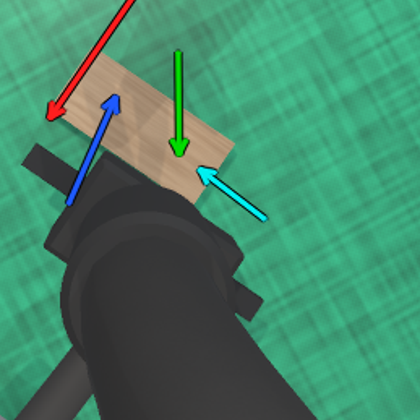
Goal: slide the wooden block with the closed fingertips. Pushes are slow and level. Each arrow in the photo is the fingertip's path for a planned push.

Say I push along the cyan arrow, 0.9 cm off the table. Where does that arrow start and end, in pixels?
From (264, 218) to (200, 169)

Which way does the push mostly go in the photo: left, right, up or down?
left

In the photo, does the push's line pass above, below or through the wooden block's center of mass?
Through it

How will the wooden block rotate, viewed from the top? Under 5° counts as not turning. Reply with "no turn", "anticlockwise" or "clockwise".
no turn
